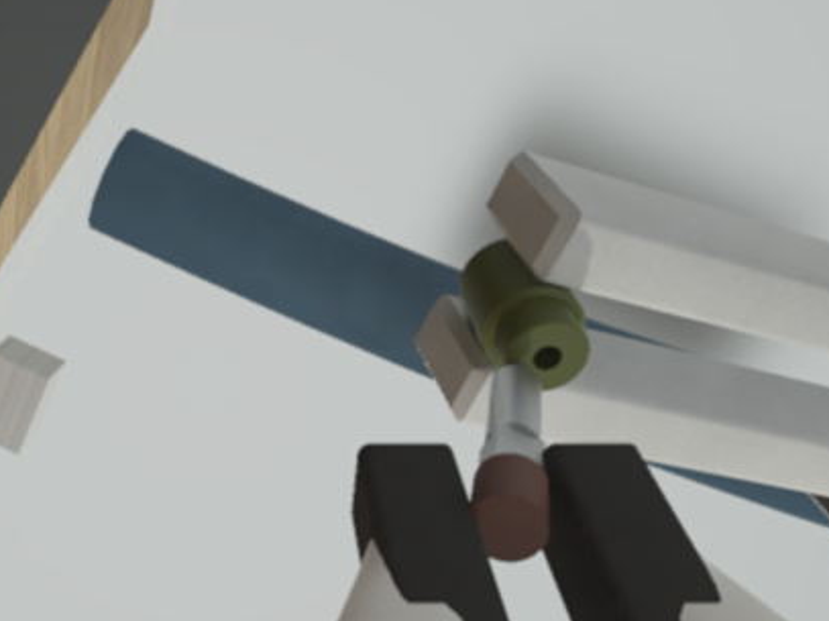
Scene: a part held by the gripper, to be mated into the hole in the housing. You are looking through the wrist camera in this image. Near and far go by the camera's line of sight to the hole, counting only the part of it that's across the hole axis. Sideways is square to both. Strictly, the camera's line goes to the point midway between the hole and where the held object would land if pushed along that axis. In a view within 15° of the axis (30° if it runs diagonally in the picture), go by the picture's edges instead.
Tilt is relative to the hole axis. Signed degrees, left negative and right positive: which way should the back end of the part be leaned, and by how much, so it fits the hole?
+9.3°

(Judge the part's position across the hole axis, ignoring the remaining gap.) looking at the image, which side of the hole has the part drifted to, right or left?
left

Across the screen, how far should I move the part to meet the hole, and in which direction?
4.6 mm to the right

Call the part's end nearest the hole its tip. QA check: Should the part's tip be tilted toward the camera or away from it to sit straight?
The tip should be tilted 18.1° toward the camera.
